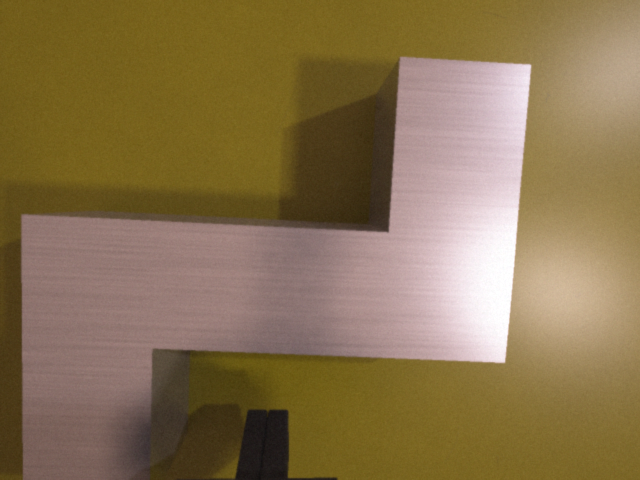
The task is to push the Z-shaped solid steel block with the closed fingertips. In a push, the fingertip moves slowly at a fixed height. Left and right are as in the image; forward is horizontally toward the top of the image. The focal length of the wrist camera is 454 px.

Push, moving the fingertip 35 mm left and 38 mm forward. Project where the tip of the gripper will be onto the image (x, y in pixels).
(131, 292)

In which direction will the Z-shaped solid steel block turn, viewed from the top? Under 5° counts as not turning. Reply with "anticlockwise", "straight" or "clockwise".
clockwise
